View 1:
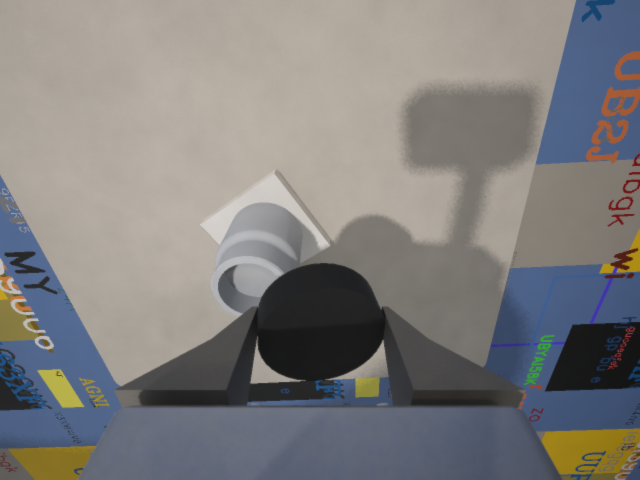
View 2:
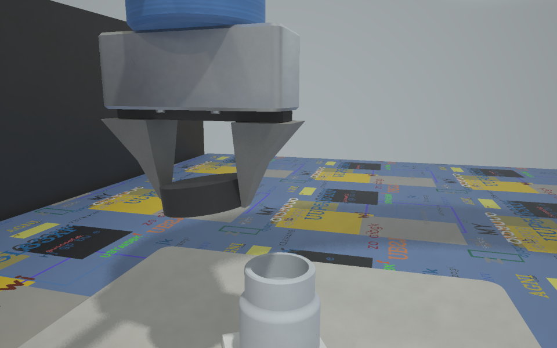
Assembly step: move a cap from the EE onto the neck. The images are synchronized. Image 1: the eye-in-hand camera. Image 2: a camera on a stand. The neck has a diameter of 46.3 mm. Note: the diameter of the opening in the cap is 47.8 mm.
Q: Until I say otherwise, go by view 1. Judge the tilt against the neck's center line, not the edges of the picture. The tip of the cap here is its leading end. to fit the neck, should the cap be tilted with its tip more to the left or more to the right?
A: right

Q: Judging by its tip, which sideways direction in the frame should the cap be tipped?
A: Right

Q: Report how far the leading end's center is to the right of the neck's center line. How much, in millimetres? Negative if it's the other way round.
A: 34.5

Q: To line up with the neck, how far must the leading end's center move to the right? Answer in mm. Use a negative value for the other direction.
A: -34.5

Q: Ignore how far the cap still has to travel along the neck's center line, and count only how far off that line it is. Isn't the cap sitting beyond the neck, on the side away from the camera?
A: No

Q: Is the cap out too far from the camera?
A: No
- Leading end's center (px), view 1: (317, 310)
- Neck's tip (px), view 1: (250, 290)
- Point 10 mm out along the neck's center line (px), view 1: (247, 301)
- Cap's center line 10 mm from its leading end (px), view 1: (320, 327)
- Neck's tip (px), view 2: (279, 266)
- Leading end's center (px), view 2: (207, 206)
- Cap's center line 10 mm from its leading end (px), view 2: (205, 190)
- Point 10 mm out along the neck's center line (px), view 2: (279, 251)
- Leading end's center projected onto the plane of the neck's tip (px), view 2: (209, 271)
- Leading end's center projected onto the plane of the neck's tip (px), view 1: (317, 258)
